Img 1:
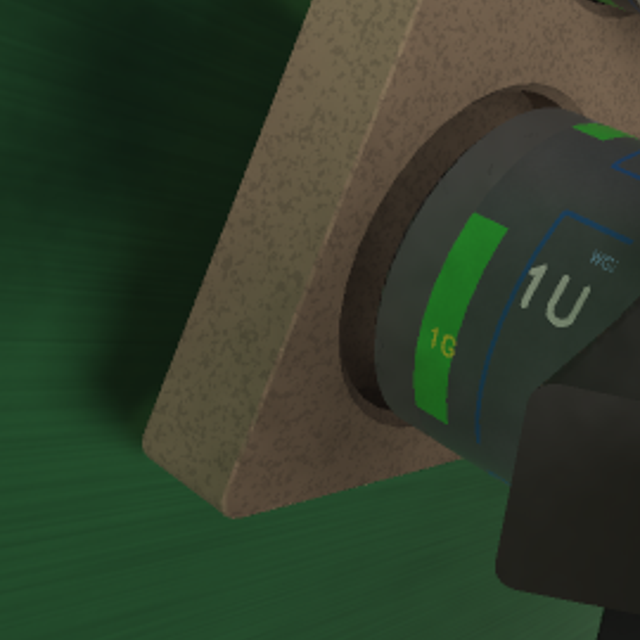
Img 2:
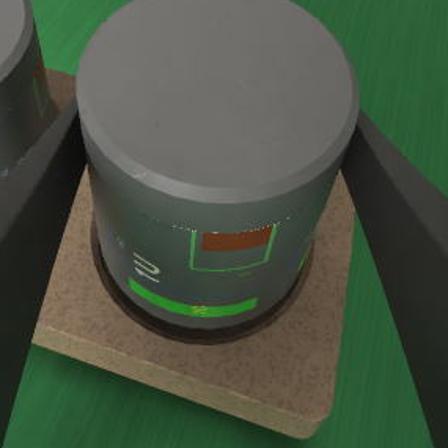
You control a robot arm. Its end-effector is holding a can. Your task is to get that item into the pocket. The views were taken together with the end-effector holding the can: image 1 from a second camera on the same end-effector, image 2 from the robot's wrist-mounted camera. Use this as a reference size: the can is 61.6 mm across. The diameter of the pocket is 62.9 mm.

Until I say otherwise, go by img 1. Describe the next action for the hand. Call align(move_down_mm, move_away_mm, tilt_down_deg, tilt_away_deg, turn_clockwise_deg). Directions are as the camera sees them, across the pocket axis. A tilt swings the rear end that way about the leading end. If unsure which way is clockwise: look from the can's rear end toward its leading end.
align(-0.1, 0.3, 0, 0, 0)
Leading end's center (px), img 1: (498, 265)
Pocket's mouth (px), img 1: (486, 258)
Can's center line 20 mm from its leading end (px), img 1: (588, 311)
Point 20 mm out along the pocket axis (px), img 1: (574, 304)
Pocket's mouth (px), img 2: (203, 223)
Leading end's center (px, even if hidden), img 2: (203, 219)
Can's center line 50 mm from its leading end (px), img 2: (213, 118)
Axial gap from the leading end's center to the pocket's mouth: 3.0 mm
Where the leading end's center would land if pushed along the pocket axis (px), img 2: (203, 224)
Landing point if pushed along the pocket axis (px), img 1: (485, 258)
